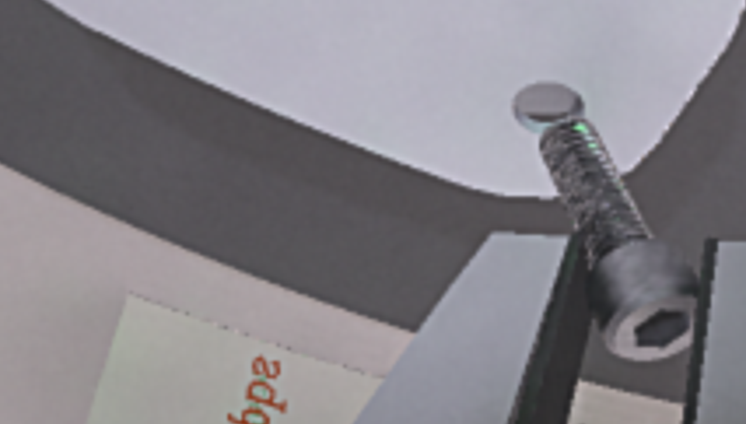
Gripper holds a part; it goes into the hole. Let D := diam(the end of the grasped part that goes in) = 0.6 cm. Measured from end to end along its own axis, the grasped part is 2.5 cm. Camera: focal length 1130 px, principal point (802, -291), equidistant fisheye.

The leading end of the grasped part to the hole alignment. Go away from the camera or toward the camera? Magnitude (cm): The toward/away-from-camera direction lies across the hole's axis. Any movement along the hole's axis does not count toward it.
toward, 0.19 cm
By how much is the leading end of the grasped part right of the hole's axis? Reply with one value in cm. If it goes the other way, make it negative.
+0.18
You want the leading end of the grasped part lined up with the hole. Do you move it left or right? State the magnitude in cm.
left, 0.18 cm
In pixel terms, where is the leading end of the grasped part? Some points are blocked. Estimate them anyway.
(566, 138)
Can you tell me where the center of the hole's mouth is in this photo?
(548, 109)
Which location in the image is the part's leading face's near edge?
(567, 115)
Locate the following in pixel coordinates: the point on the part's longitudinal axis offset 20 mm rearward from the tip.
(640, 287)
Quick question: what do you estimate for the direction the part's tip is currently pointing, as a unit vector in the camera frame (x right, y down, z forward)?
[-0.45, -0.34, 0.82]
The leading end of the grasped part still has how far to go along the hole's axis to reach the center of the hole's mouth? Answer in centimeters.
0.20 cm
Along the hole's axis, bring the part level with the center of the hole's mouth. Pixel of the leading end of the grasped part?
(567, 124)
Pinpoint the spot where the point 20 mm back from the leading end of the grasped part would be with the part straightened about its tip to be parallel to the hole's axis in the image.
(566, 300)
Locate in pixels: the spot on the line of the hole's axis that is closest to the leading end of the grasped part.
(547, 123)
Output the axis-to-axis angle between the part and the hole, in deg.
18°
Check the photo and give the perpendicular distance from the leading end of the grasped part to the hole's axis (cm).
0.26 cm
